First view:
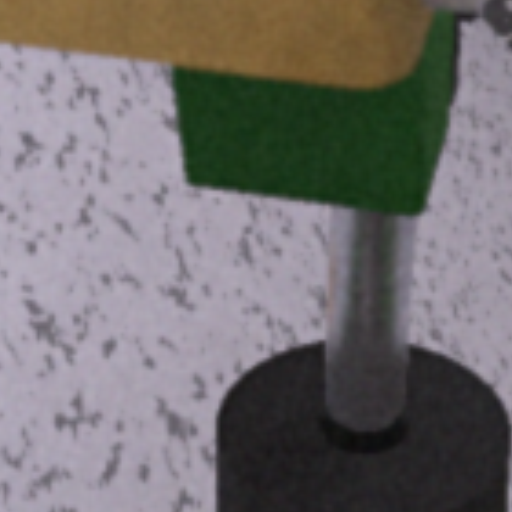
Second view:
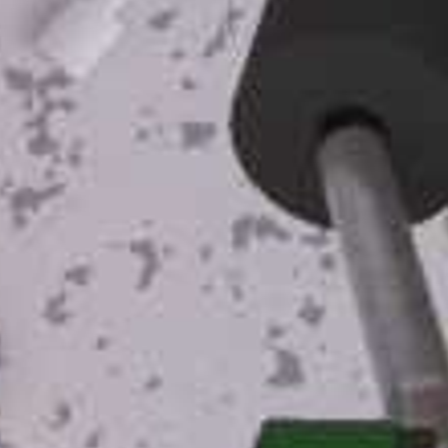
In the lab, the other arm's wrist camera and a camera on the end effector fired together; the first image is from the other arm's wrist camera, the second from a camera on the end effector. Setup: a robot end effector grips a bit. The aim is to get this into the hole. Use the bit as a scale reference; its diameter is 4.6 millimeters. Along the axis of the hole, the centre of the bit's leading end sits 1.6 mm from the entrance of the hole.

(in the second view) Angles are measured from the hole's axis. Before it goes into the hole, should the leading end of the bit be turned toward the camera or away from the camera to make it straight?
toward

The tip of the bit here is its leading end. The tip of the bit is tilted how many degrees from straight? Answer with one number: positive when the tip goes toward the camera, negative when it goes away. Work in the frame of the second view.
-7.6°
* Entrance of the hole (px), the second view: [352, 136]
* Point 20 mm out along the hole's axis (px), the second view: [301, 354]
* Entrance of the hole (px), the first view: [363, 424]
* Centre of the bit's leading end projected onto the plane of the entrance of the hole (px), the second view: [353, 136]
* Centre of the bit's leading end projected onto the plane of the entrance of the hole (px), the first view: [363, 425]
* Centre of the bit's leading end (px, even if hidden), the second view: [350, 152]

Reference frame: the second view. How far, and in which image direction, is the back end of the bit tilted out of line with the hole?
17.6° to the right

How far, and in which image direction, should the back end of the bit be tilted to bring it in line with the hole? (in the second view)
17.6° to the left
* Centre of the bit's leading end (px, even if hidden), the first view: [364, 401]
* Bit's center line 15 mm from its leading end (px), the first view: [371, 234]
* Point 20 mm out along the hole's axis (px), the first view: [370, 117]
